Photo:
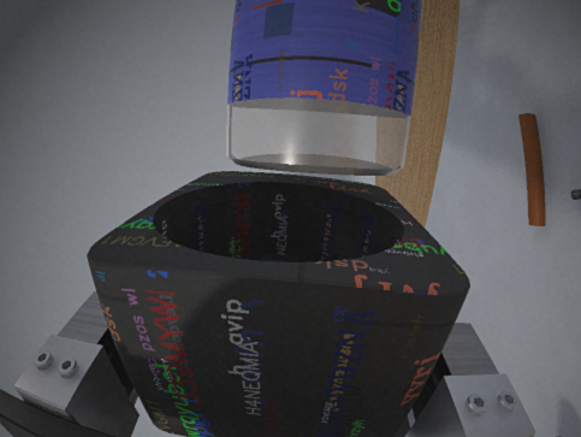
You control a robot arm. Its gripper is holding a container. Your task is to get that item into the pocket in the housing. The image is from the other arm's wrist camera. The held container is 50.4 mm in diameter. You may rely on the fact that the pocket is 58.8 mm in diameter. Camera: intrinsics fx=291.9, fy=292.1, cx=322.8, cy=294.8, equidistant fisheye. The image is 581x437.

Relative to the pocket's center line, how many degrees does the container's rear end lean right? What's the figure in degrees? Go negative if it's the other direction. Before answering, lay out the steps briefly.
Leading end at (315, 161)
30 mm back along its center line: (323, 61)
If it were straight, that would be at (328, 62)
The difference has a component of 5.0 px left
At about 3.65 px/mm, that's 5.0 / 3.65 = 1.4 mm
Its rear end leans asin(1.4 / 30) = 3° that way, so its leading end points right
Answer: -3

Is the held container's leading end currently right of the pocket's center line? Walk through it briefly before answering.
Leading end at (315, 161), pocket at (279, 206)
Gap along the axis ≈ 9.2 mm
Pushed straight in, it lands at (311, 191)
Its miss has a component of 30.1 px right
Scale that way ≈ 3.74 px/mm
Offset = 30.1 / 3.74 = 8.0 mm
Answer: yes

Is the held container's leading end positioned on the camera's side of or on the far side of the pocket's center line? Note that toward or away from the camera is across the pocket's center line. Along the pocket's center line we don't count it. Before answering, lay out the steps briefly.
Leading end at (315, 161), pocket at (279, 206)
Gap along the axis ≈ 9.2 mm
Pushed straight in, it lands at (311, 191)
Its miss has a component of 17.2 px away from the camera
Scale that way ≈ 0.89 px/mm
Offset = 17.2 / 0.89 = 19.3 mm
Answer: far side
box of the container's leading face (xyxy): [234, 153, 395, 175]
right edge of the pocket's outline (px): (398, 219)
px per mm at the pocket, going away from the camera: 1.2
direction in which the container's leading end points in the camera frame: [-0.08, 0.84, 0.54]
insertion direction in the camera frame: [-0.12, 0.84, 0.54]
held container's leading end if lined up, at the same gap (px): (282, 168)
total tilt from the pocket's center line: 3 degrees
